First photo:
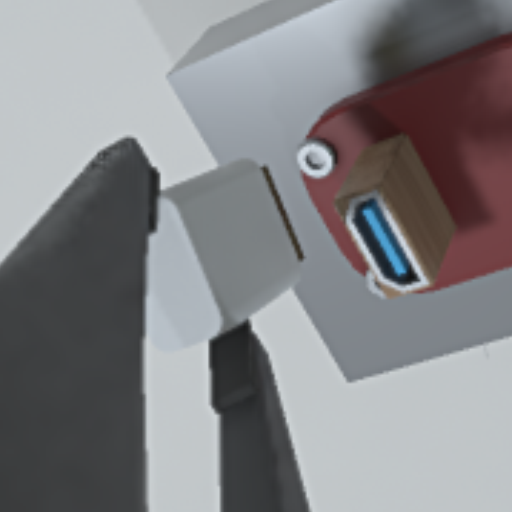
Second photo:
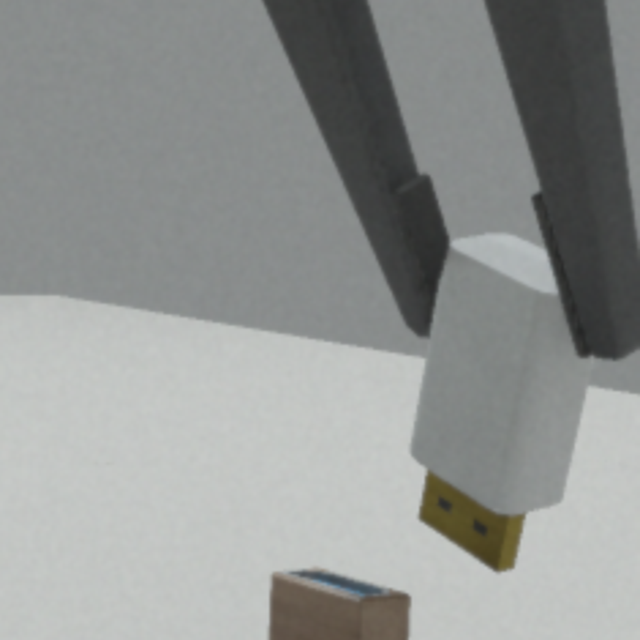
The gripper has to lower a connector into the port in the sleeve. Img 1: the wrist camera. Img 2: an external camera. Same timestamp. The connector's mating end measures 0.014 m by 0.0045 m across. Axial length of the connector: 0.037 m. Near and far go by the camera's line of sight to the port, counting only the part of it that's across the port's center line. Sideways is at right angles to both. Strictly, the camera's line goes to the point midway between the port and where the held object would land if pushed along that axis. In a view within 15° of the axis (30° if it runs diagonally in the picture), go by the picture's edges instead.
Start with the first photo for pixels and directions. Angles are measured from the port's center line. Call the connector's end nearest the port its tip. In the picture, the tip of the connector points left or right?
right

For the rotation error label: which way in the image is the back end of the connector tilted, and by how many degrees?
Left, 10°

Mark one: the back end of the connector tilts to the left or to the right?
left

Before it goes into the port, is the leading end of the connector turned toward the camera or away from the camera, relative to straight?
away

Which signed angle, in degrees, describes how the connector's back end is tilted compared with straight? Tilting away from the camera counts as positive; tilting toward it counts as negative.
-17°

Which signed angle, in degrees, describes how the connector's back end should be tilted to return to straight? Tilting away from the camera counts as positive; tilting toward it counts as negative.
+17°

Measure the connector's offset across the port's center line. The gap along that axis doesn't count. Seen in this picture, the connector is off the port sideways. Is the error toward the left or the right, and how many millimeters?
Toward the left, 15.5 mm

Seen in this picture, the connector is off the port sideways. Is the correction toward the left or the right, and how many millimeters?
Toward the right, 15.5 mm

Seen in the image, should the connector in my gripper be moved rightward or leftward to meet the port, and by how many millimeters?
Rightward, 15.5 mm
